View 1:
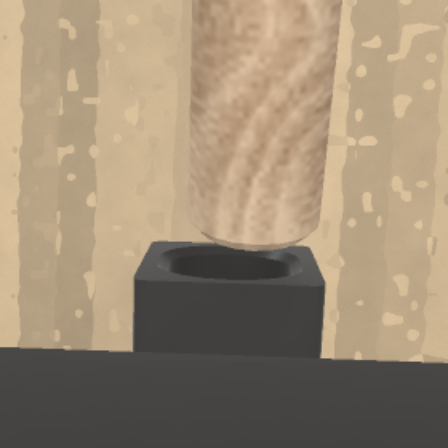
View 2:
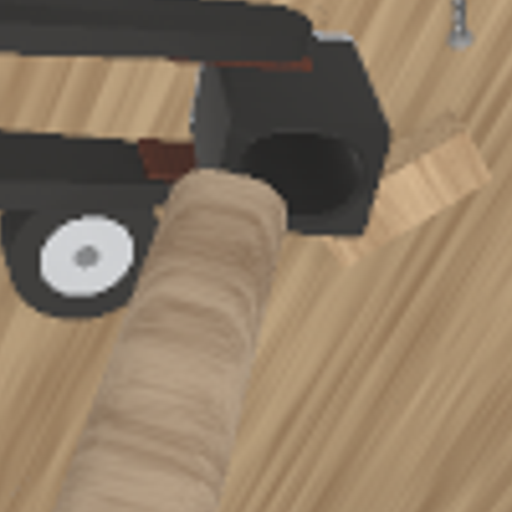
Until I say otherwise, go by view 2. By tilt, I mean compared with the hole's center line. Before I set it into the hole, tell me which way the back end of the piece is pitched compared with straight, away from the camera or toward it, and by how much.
Toward the camera by 6°
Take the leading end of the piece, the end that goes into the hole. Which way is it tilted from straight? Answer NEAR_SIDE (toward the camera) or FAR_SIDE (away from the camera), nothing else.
FAR_SIDE
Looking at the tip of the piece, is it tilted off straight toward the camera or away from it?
Away
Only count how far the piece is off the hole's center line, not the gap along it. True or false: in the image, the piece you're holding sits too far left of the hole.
True
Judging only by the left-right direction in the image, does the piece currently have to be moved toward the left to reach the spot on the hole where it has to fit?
No
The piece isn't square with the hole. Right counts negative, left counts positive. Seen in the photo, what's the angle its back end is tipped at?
15°
